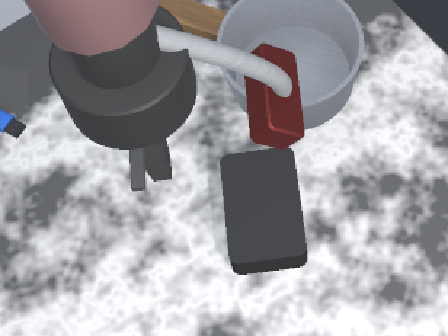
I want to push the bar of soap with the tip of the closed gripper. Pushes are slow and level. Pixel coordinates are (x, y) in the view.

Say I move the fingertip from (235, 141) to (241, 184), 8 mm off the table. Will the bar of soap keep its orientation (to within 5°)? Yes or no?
No

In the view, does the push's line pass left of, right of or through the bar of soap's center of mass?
Left of it

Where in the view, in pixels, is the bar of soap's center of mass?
(263, 210)

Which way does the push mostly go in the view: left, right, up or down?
down
